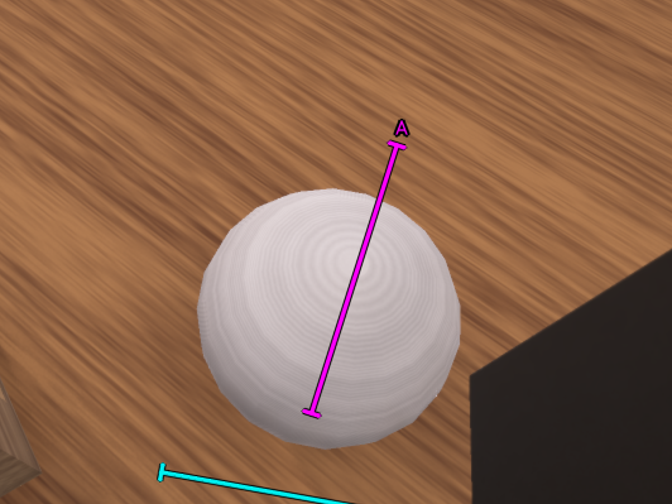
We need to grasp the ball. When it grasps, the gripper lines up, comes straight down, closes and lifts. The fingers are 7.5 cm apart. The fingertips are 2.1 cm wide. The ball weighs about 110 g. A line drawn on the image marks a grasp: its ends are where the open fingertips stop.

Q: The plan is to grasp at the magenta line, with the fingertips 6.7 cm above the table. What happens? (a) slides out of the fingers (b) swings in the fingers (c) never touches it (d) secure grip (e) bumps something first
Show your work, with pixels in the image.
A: Open fingertips: (311, 413) and (396, 145)
Way in: clear.
The fingers overlap it by 0.4 cm from their tips.
They meet a corner or a slope.
That's too steep for friction to hold.
Answer: a
